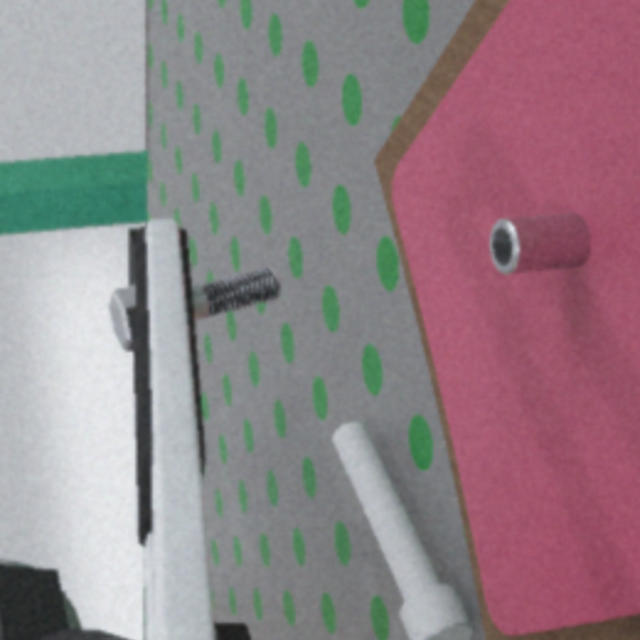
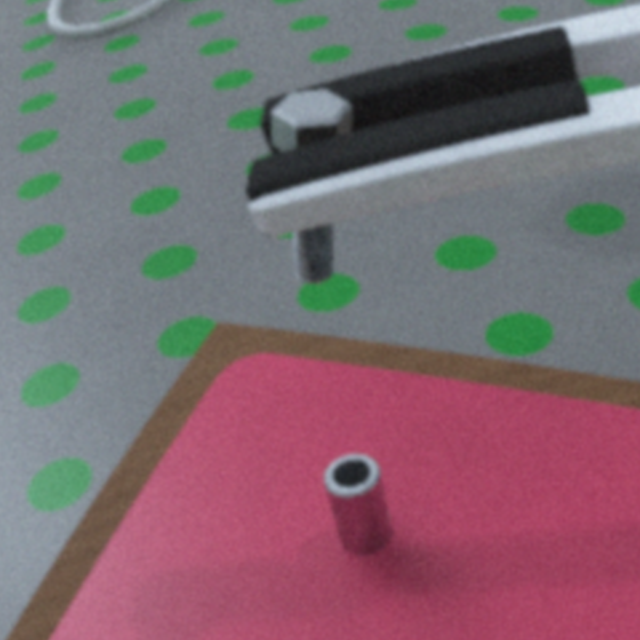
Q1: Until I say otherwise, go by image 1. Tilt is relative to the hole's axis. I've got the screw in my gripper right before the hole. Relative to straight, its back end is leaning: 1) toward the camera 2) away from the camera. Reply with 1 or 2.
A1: 1

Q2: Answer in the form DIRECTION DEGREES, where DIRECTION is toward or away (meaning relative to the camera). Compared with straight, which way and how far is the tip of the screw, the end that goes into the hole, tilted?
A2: away 5

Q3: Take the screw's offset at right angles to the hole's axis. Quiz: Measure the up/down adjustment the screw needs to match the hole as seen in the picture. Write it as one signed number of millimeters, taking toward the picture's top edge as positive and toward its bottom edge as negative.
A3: +2.2 mm

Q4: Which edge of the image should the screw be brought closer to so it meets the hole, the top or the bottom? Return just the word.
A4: top

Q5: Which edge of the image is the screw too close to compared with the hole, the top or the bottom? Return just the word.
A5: bottom

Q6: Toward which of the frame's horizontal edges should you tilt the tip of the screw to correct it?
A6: Toward the bottom edge

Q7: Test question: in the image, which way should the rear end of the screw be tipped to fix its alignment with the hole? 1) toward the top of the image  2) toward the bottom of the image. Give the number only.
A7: 1
